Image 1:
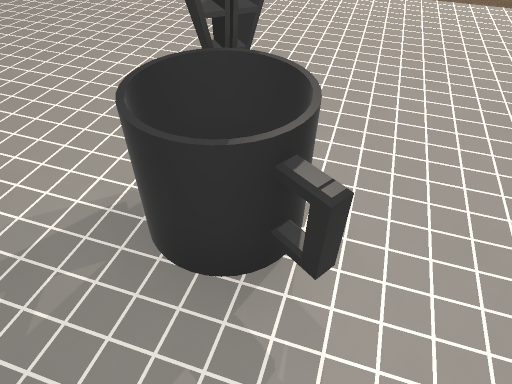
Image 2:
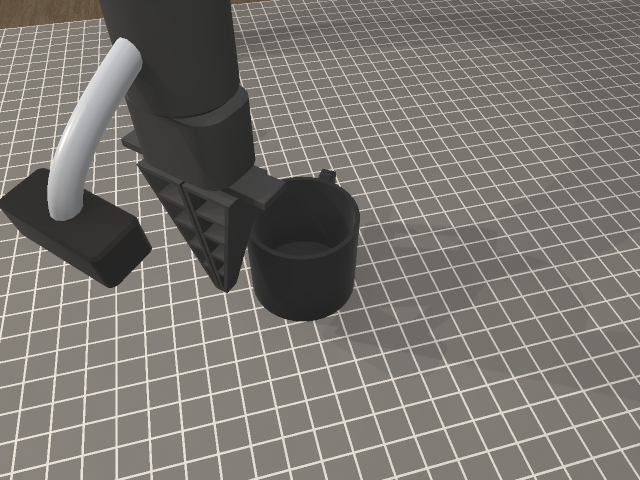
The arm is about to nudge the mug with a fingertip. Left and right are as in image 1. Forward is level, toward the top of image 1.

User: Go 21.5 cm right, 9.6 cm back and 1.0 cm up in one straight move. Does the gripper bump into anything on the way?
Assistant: No
